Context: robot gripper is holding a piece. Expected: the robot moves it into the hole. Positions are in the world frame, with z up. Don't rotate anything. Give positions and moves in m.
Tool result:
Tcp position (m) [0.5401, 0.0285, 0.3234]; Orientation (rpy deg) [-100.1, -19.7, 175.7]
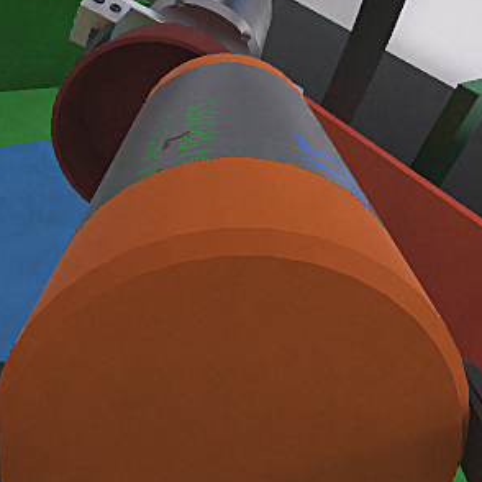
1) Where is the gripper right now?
[0.5401, 0.0285, 0.3234]
